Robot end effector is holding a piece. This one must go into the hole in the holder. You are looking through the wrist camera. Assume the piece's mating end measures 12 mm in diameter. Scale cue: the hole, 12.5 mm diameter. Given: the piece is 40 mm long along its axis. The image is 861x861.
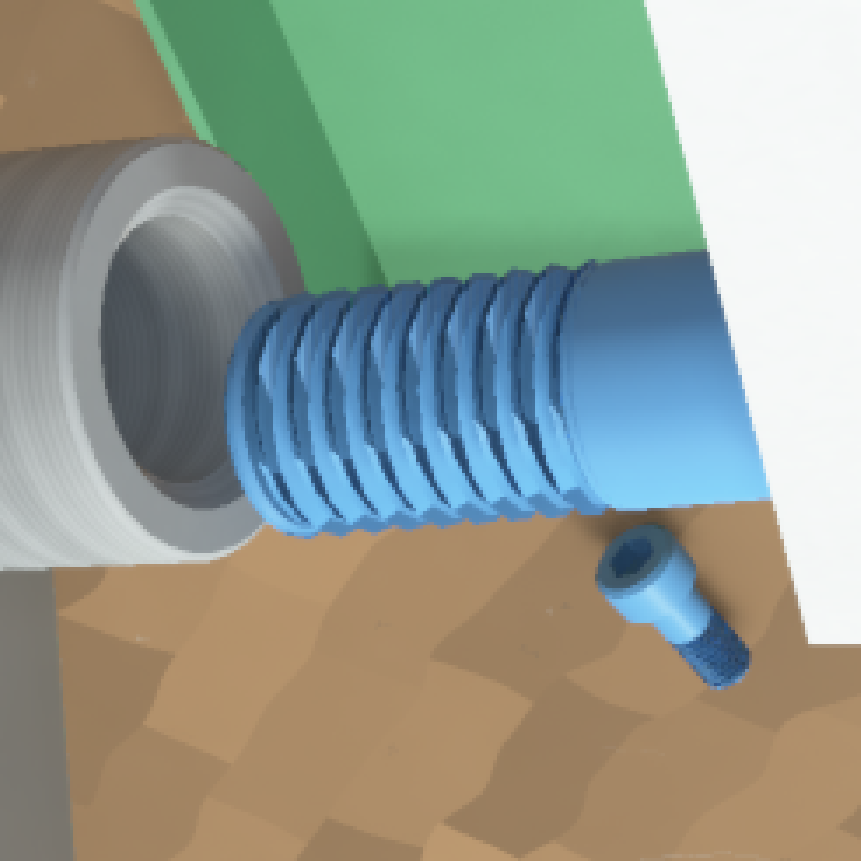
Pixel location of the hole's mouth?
(202, 346)

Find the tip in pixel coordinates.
(287, 417)

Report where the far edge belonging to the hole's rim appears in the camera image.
(277, 343)

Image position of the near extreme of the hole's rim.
(118, 350)

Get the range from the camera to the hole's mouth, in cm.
11.2 cm

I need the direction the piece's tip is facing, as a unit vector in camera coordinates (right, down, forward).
[-0.95, 0.10, 0.30]

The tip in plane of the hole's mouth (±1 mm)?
yes

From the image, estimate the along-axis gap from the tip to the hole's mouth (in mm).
0

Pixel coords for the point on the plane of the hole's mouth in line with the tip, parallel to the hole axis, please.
(281, 417)

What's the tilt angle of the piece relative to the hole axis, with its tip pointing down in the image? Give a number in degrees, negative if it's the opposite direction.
2

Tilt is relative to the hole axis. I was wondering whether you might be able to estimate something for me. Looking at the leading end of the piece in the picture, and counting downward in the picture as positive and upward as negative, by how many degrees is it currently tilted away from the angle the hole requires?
+2°

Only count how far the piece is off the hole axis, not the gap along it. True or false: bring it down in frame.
False

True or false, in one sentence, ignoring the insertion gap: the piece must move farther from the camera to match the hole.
False, it must not move farther from the camera.

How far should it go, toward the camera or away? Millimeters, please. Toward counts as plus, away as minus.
+6 mm

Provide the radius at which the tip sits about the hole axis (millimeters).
7
